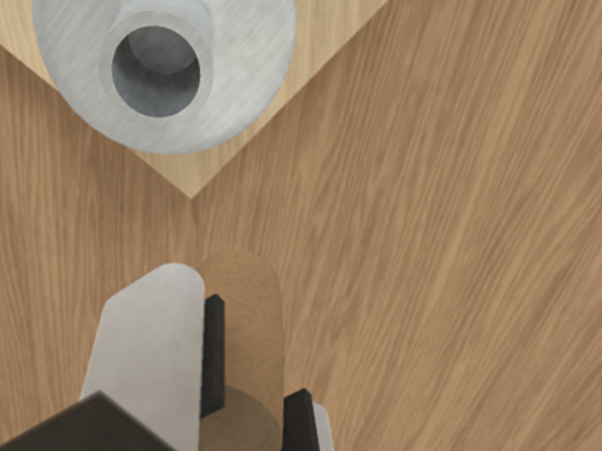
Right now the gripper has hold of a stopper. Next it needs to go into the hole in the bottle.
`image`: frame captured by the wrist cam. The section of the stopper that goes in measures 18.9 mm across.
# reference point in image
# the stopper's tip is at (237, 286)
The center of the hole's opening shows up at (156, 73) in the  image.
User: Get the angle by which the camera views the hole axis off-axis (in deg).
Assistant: 16°
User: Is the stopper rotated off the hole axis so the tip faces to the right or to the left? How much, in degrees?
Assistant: Right, 9°
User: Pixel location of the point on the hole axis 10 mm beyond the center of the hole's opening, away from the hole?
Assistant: (153, 88)
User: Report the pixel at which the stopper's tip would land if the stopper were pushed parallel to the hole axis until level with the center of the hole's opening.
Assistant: (228, 170)
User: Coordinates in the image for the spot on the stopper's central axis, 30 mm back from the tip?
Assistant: (211, 410)
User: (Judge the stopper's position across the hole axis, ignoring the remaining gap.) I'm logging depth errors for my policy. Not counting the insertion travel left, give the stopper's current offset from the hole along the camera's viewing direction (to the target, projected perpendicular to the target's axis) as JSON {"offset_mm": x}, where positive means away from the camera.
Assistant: {"offset_mm": 21.7}
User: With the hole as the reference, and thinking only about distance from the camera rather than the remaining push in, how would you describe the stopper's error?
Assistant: Further from the camera than the target
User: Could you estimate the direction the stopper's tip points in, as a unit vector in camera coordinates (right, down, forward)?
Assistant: [0.14, -0.60, 0.79]
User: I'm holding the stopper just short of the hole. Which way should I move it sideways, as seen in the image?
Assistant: Left.
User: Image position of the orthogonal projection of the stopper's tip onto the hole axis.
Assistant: (135, 166)
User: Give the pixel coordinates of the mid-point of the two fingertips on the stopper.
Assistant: (224, 368)
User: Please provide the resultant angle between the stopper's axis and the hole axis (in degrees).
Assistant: 9°
